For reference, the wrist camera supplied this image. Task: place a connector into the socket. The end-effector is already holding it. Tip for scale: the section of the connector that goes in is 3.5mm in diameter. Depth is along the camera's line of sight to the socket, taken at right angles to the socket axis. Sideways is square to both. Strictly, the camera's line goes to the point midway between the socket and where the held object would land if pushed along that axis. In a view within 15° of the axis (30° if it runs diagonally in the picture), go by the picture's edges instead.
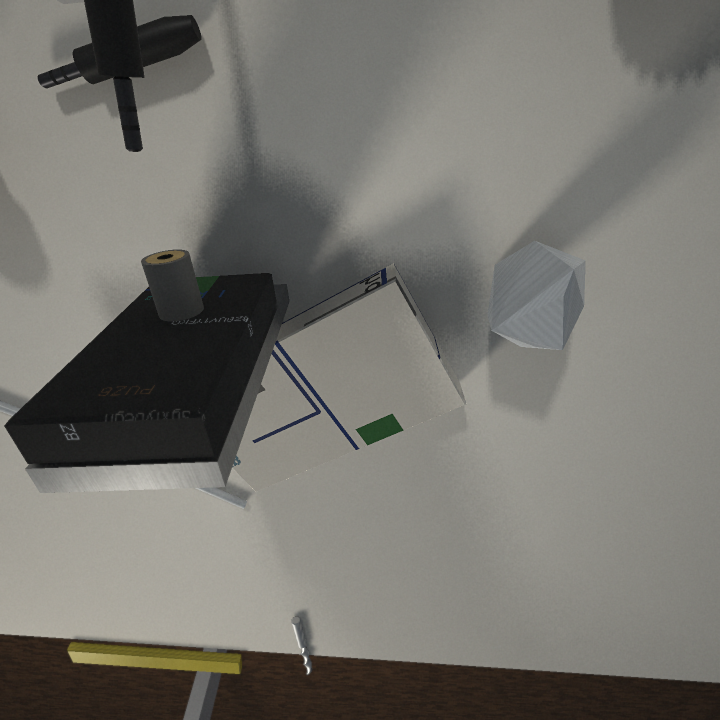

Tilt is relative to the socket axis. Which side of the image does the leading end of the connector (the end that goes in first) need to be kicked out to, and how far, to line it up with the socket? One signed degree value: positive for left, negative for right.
-7°
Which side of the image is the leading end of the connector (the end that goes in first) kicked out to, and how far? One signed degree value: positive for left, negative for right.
7°
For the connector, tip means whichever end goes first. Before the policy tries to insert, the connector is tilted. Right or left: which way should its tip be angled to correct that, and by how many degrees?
Right, 7 degrees
